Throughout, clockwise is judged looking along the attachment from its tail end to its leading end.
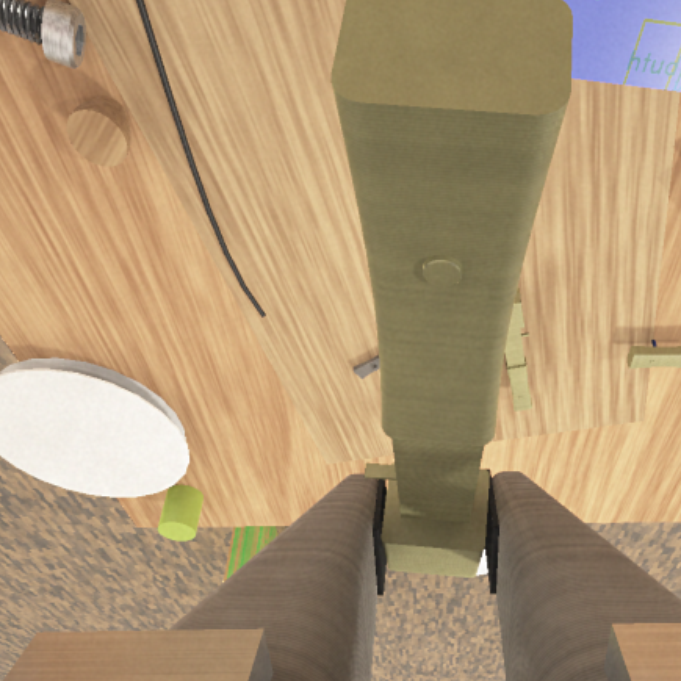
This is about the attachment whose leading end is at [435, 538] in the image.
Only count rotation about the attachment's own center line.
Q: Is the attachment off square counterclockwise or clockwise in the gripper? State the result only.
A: clockwise
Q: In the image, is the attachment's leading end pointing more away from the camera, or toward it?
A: away
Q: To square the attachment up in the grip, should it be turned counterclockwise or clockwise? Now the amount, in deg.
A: 6° counterclockwise
